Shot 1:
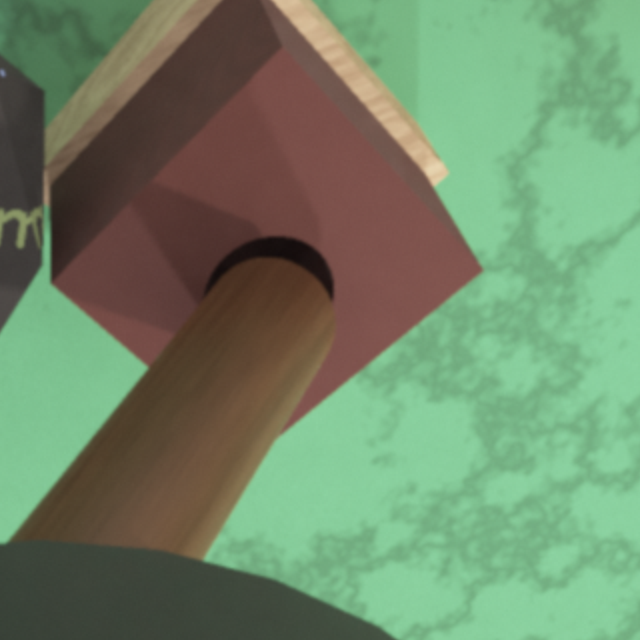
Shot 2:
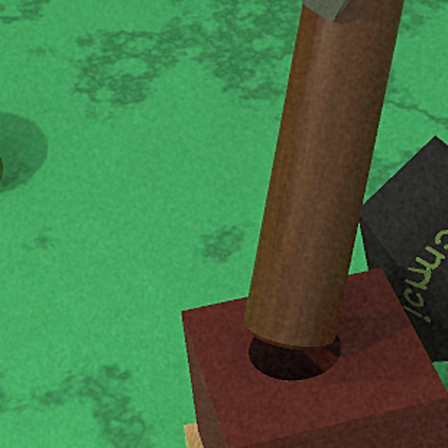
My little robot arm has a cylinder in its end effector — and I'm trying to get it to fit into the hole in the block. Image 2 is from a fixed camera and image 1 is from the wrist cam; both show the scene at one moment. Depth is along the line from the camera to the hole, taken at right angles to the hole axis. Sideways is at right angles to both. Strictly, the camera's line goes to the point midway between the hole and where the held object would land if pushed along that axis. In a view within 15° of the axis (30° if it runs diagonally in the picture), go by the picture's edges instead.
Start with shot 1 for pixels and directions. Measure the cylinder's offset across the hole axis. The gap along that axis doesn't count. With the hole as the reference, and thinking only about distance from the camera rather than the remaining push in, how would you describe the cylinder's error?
Further from the camera than the target
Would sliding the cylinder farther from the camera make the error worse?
Yes
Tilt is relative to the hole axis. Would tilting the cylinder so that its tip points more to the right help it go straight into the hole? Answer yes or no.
no
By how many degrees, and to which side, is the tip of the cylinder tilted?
23° to the right
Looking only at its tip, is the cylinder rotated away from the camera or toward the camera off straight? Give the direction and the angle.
Away from the camera, 10°
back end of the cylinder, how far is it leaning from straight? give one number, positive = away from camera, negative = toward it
-10°
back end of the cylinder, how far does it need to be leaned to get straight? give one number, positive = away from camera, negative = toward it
+10°
